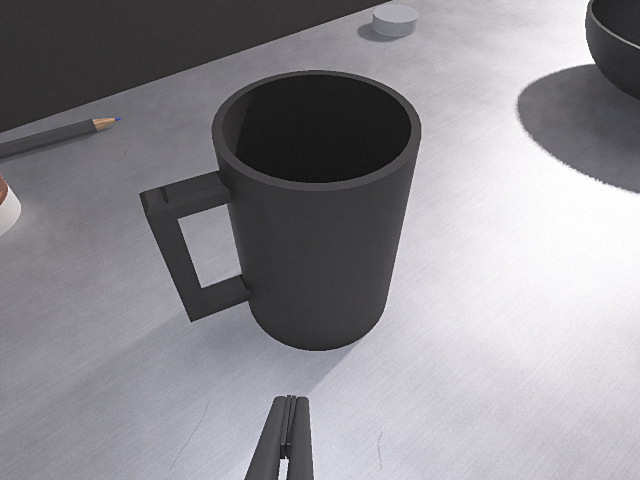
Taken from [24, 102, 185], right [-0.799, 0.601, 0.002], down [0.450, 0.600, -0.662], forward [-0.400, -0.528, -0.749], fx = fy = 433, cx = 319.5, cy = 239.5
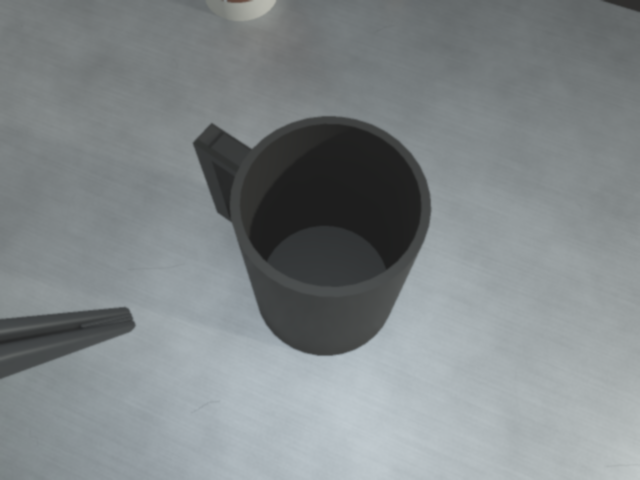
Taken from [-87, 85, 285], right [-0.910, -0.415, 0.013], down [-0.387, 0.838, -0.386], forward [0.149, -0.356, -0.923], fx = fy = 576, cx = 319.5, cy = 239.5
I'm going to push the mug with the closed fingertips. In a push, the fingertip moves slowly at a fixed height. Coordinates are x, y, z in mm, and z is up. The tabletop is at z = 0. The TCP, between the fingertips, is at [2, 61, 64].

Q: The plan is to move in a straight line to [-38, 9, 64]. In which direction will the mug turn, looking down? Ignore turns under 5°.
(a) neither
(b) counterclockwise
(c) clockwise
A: a

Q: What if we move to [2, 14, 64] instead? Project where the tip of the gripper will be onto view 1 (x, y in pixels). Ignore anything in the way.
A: [213, 291]

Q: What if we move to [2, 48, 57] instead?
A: [269, 377]

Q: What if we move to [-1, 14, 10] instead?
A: [241, 359]
